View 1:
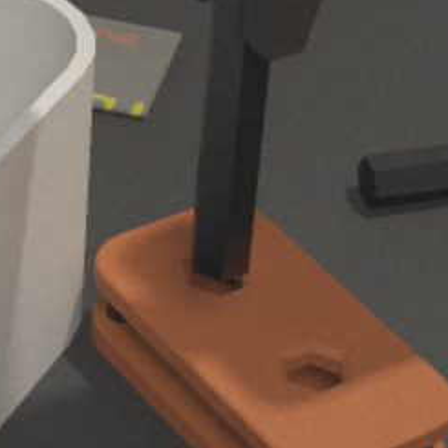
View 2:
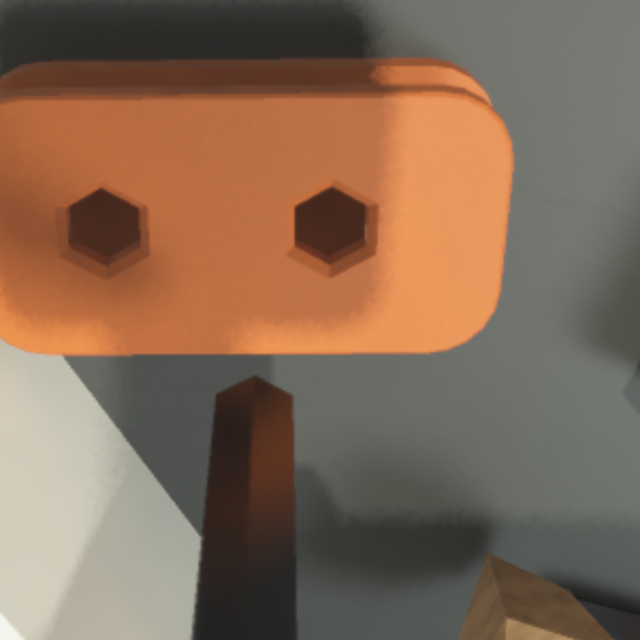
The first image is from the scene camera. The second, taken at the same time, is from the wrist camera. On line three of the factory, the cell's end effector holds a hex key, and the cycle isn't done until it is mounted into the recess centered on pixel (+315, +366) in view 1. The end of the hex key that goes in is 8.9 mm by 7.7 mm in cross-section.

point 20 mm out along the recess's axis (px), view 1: (329, 254)
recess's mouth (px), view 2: (331, 229)
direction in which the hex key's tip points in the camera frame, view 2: [0.03, -0.49, 0.87]

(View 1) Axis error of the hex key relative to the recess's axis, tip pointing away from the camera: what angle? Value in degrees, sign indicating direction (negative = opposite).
-1.3

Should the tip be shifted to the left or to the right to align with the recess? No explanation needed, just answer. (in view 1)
right

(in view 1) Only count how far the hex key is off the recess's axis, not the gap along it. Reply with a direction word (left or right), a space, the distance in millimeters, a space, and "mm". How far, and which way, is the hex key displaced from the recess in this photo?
left 15 mm
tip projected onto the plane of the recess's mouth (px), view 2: (255, 334)
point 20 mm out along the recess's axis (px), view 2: (342, 310)

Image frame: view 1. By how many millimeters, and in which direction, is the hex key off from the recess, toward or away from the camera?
2 mm toward the camera

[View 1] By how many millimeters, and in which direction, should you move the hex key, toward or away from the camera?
2 mm away from the camera
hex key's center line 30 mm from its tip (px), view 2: (246, 600)
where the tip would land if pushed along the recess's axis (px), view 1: (210, 361)
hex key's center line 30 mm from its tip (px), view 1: (236, 81)
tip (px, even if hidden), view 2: (254, 411)
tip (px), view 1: (219, 265)
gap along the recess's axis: 17 mm

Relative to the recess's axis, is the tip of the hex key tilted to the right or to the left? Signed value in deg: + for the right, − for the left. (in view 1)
0.0
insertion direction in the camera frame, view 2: [0.01, -0.50, 0.87]

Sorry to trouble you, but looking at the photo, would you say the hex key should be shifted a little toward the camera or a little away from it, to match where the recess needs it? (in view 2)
toward

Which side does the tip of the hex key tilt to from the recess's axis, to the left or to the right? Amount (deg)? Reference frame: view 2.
right, 0.9°
